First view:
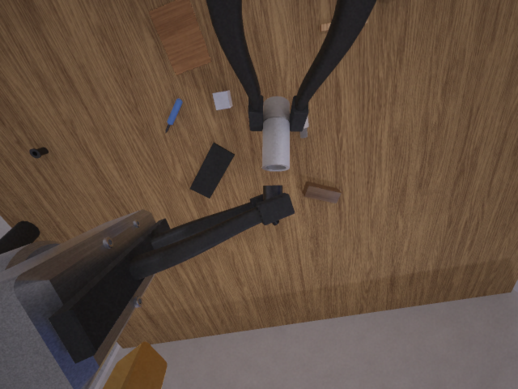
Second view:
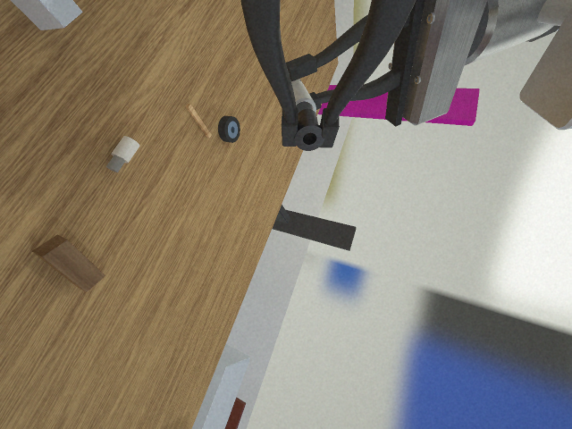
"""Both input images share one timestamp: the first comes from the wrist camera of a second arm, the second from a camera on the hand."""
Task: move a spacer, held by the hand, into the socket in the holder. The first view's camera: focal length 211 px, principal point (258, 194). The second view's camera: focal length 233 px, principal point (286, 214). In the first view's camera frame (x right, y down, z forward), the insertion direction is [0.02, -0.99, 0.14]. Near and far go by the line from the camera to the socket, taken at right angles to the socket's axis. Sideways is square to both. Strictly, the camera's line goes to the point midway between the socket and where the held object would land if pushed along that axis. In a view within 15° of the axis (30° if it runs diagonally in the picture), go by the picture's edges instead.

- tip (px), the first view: (272, 185)
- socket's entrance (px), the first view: (275, 168)
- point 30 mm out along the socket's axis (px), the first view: (275, 219)
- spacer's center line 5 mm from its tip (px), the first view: (272, 194)
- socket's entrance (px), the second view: (303, 112)
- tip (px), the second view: (306, 118)
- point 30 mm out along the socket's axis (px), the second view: (317, 140)
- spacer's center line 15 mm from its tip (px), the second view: (309, 135)
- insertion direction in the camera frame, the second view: [-0.20, -0.76, 0.62]
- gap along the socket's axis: 10.3 mm
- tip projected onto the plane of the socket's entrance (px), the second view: (302, 109)
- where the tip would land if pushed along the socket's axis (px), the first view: (272, 168)
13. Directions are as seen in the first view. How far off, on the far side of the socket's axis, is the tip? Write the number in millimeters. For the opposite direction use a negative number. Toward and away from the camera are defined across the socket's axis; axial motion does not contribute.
0.2
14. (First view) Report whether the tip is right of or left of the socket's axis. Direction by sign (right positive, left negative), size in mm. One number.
-1.6
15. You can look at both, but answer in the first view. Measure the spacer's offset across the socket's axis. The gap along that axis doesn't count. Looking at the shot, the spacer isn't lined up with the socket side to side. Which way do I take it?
Right
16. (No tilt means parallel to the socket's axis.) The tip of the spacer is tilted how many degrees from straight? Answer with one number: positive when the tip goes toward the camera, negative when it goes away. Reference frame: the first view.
+10°
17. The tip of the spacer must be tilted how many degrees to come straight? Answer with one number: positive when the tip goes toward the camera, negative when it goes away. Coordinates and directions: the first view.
-10°
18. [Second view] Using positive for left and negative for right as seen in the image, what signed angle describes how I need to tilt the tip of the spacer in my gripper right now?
10°
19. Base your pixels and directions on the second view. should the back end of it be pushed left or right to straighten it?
right
